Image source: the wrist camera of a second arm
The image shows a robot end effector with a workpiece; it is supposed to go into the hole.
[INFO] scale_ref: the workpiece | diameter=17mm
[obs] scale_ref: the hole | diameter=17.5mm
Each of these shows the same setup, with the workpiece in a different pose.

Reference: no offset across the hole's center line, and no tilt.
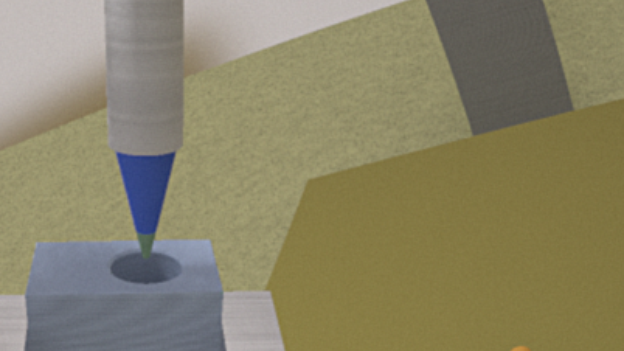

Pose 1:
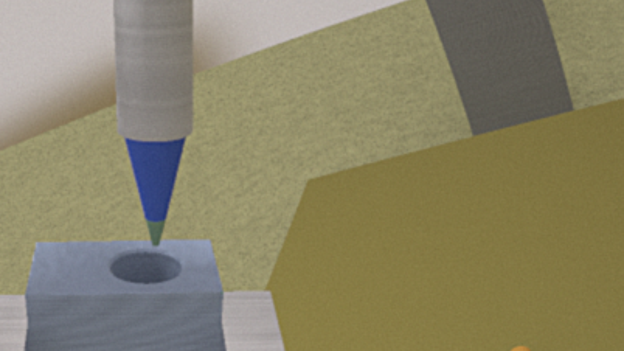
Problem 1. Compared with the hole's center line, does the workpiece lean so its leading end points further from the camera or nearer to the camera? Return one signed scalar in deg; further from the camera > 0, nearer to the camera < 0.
0.1
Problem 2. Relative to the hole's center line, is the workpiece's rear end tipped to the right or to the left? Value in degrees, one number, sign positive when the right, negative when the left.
-0.4
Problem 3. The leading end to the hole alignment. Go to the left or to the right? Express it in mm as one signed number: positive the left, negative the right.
2

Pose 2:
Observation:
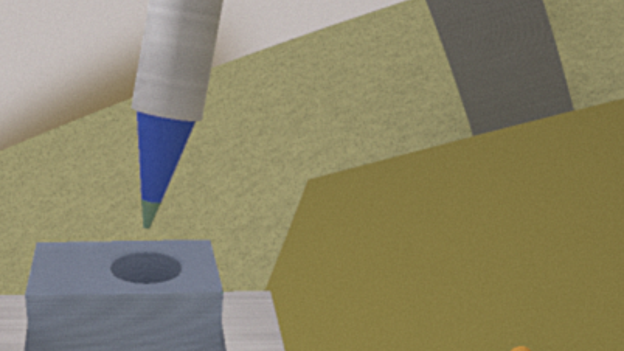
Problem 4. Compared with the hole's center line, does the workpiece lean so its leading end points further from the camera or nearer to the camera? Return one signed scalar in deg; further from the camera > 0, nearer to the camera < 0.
-8.6
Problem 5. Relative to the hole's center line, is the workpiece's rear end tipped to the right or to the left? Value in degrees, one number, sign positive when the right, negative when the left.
10.0
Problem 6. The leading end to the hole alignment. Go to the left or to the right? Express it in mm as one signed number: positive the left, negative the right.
0
